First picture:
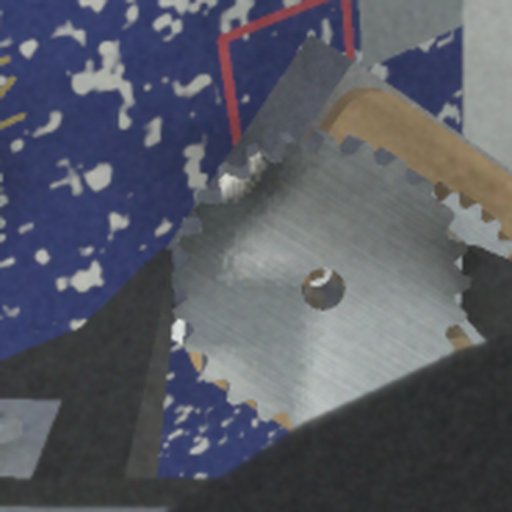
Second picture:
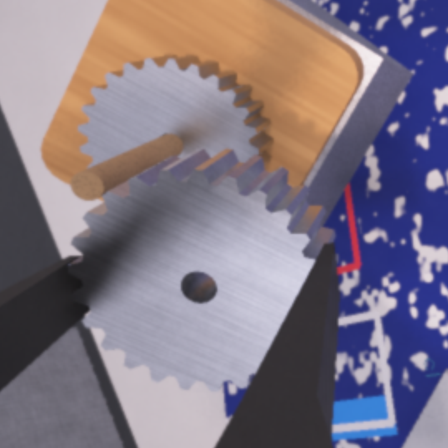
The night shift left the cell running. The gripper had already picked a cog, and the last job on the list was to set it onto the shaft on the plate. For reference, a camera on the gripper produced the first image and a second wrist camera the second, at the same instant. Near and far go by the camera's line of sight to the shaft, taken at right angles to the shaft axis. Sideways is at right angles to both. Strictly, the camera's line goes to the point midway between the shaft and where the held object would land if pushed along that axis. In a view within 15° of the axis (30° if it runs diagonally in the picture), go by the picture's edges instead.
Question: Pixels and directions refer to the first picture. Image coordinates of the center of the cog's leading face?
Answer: x=313, y=267
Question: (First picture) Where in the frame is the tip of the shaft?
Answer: x=458, y=354
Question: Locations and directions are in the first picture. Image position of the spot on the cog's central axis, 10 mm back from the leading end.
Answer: x=318, y=279
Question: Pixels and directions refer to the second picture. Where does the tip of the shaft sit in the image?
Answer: x=87, y=186
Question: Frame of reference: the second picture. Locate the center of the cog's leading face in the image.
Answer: x=228, y=253
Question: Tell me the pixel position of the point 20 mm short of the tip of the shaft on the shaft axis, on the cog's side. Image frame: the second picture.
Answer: x=28, y=214
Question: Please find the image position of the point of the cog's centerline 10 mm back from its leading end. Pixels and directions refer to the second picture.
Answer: x=212, y=271
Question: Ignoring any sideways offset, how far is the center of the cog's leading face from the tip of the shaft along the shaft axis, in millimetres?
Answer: 1.0 mm
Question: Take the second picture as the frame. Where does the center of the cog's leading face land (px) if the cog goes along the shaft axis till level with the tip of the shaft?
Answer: x=230, y=251
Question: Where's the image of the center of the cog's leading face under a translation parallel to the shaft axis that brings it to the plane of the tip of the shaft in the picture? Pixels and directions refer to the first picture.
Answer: x=312, y=266
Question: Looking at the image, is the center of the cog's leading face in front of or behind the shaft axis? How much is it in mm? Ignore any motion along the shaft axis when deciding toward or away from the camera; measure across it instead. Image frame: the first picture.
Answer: 29.5 mm in front
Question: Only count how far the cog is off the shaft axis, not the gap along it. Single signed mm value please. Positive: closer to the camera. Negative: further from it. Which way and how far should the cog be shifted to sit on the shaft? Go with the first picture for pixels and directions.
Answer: -29.5
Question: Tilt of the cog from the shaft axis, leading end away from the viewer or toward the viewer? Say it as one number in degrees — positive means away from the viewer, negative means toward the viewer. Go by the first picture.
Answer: 0.2
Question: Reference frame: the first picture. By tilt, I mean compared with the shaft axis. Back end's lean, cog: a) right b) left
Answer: a
